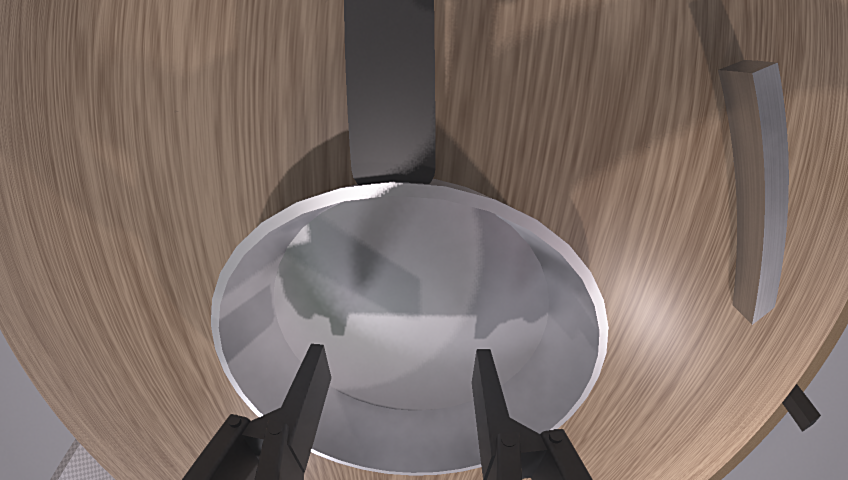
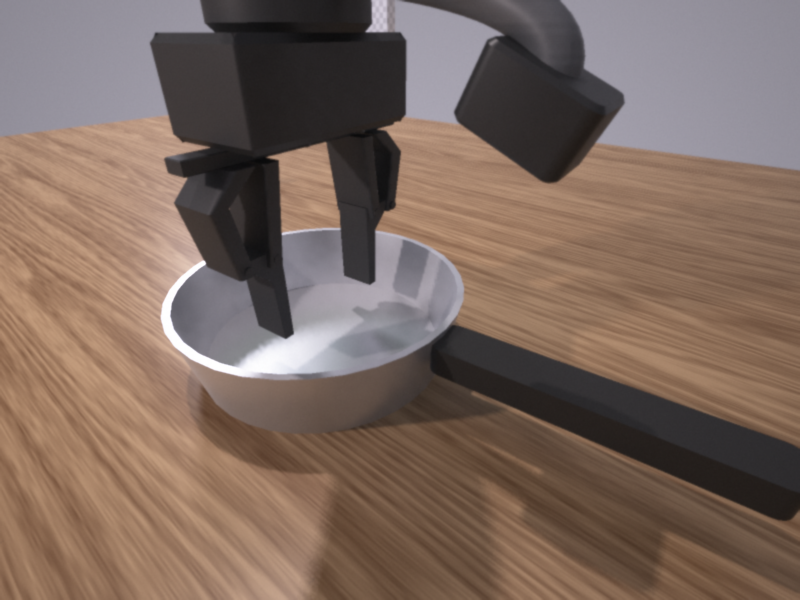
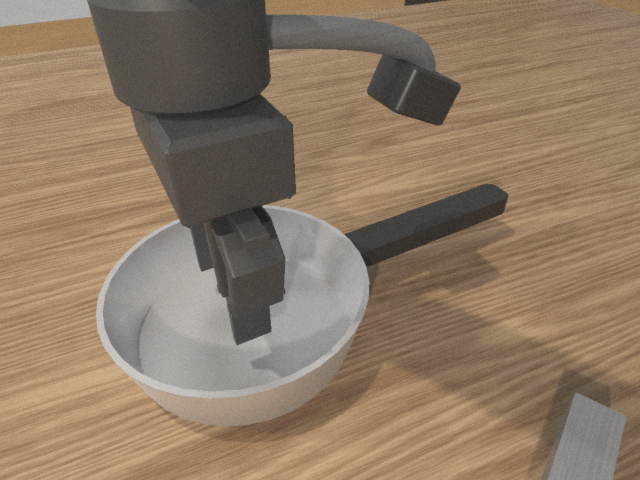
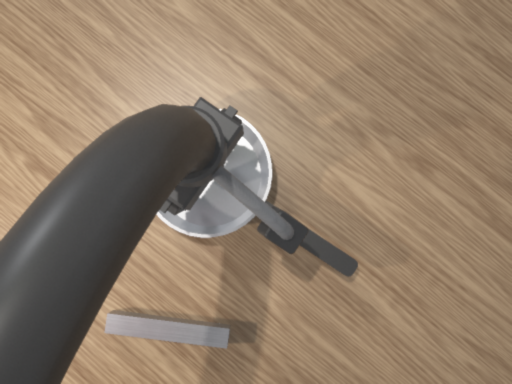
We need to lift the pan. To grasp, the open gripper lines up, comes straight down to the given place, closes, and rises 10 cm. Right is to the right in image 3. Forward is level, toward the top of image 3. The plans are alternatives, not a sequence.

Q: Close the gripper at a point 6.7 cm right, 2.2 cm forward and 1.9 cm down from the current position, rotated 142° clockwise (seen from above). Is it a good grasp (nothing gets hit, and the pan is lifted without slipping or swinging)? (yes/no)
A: no

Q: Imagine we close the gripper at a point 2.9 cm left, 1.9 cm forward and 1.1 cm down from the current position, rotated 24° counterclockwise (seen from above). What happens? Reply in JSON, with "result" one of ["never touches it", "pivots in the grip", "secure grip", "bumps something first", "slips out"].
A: {"result": "bumps something first"}

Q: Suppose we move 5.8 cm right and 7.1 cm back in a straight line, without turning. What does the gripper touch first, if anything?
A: The pan

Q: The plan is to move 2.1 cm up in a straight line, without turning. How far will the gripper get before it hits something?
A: All the way

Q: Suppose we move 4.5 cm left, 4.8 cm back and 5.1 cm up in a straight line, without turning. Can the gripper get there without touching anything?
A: Yes
